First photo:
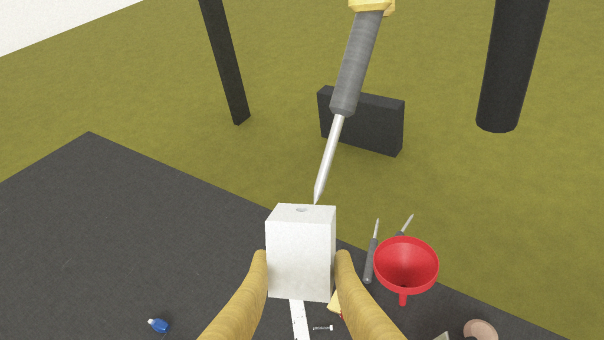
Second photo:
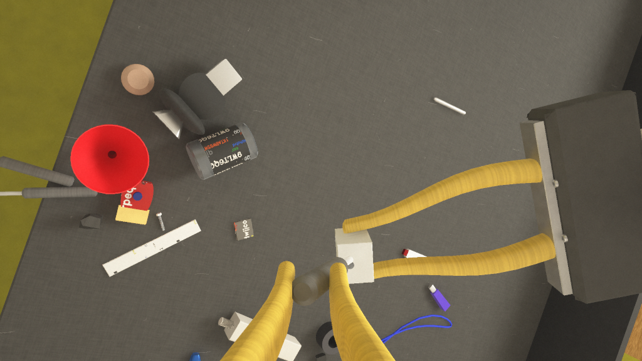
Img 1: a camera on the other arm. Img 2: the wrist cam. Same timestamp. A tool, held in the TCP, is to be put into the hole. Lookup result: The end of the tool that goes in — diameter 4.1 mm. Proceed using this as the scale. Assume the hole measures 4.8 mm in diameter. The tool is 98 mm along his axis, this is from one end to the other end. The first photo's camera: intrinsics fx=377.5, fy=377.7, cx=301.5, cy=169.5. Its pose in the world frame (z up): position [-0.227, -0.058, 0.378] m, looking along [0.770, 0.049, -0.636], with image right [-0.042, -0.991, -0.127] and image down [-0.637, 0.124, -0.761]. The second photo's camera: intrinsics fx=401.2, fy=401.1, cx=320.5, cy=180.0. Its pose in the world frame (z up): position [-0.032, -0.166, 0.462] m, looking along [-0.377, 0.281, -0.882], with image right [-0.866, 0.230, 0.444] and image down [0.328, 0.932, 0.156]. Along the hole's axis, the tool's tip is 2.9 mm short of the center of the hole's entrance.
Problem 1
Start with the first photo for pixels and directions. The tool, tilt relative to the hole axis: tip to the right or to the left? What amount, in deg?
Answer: left, 17°
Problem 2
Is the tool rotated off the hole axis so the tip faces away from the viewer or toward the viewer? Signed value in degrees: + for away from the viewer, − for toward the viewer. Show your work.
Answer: If it were straight, the tool would be seen about 70° from end-on
It's seen about 82° from end-on
Its tail end leans 82 - 70 = 12° away from the viewer, so its tip points toward the viewer
Answer: -12
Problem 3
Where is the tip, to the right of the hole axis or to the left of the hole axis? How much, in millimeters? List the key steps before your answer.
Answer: Tip at (314, 204), hole at (301, 209)
Gap along the axis ≈ 2.9 mm
Pushed straight in, it lands at (314, 211)
Its miss has a component of 12.5 px to the right
Scale that way ≈ 2.49 px/mm
Offset = 12.5 / 2.49 = 5.0 mm
Answer: right, 5.0 mm
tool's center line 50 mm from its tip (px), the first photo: (349, 82)
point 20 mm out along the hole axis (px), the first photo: (301, 161)
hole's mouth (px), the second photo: (350, 265)
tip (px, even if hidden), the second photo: (351, 258)
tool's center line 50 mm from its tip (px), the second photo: (332, 271)
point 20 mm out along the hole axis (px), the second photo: (353, 279)
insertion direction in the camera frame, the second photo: [-0.01, -0.17, 0.99]
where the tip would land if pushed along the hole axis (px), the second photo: (351, 256)
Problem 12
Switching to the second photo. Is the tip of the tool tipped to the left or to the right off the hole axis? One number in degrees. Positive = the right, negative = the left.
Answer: 11
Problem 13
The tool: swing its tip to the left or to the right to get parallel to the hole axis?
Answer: left
